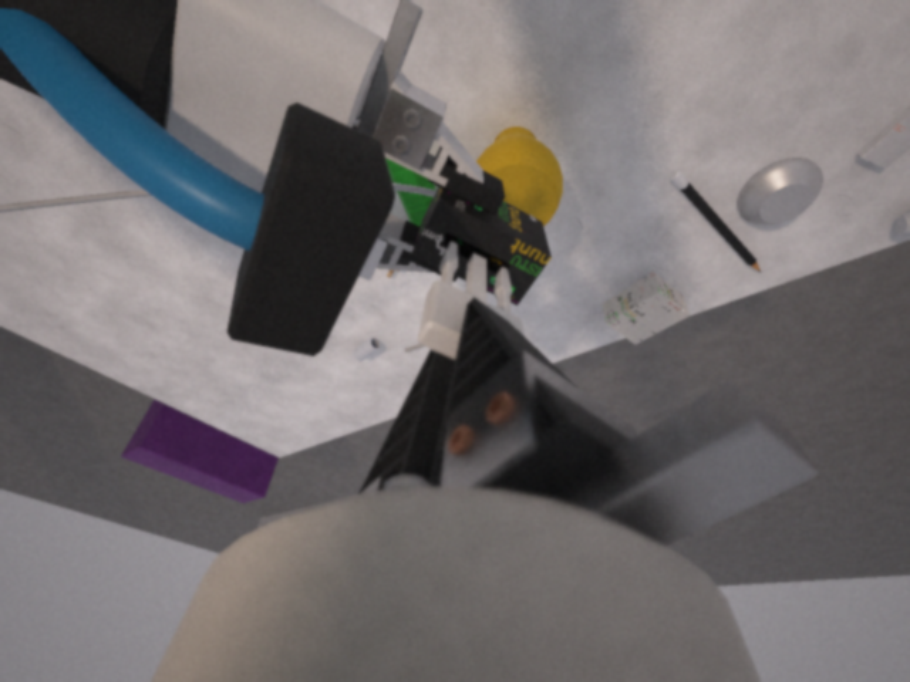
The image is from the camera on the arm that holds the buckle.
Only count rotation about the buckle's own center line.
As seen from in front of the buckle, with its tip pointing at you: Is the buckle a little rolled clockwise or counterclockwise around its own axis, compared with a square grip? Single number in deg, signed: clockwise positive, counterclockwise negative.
+11
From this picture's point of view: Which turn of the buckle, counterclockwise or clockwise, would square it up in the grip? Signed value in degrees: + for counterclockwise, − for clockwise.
-11
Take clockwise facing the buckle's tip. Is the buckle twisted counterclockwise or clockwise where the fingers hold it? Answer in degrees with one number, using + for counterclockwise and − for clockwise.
-11
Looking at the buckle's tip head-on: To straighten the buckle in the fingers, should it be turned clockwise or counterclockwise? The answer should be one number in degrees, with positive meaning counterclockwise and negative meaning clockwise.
+11
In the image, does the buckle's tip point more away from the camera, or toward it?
Away
